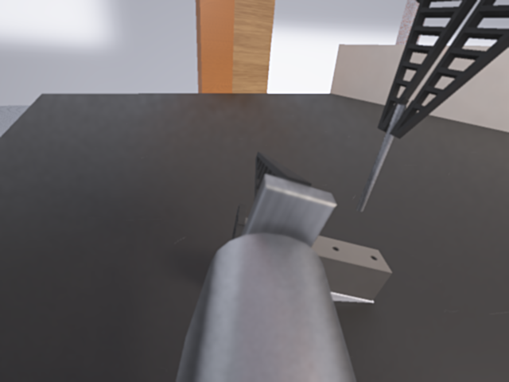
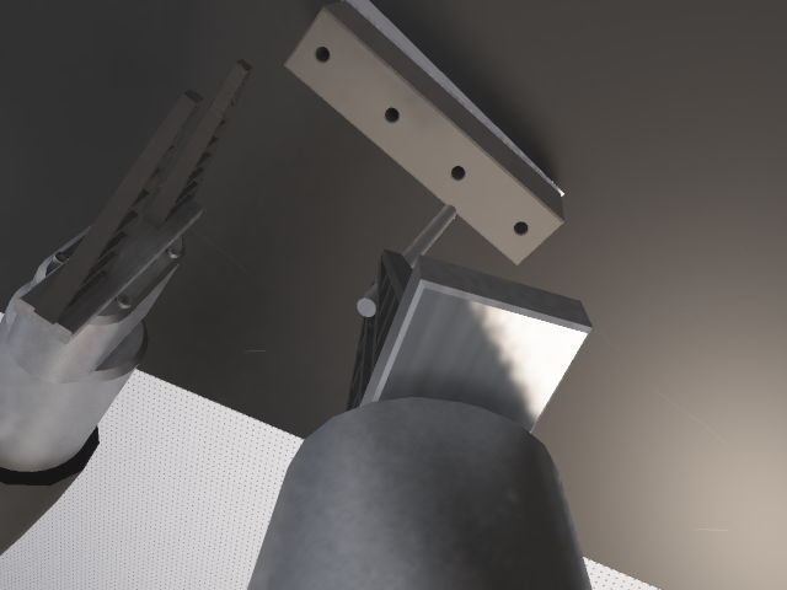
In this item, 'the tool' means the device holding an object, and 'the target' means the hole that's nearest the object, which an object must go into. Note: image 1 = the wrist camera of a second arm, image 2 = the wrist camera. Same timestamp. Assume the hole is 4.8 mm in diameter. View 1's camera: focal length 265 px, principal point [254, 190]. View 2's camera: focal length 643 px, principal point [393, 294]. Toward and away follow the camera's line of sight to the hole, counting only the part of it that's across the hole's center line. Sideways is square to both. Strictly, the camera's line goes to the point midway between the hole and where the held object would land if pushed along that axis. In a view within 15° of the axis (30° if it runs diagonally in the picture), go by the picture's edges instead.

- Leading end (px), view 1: [359, 209]
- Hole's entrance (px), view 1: [335, 248]
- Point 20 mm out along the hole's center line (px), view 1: [347, 225]
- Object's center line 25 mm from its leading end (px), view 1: [373, 176]
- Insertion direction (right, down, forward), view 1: [-0.28, 0.85, 0.44]
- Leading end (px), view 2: [449, 211]
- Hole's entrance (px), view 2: [457, 173]
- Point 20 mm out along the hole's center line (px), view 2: [451, 192]
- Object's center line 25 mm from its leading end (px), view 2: [425, 240]
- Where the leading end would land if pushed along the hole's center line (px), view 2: [459, 176]
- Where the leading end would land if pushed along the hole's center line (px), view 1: [337, 249]
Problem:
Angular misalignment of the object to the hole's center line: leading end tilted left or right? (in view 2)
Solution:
Right
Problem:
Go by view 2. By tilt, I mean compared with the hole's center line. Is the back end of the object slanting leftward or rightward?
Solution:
It slants leftward.
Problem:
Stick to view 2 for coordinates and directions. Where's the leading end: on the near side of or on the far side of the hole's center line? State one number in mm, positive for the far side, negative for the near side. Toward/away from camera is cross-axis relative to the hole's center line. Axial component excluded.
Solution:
1.0
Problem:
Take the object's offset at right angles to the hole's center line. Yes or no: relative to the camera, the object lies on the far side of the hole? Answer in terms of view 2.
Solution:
Yes
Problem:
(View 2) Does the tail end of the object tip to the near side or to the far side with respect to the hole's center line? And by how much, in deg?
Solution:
0°
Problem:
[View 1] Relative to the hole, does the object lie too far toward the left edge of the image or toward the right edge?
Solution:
It lies too far toward the right edge.
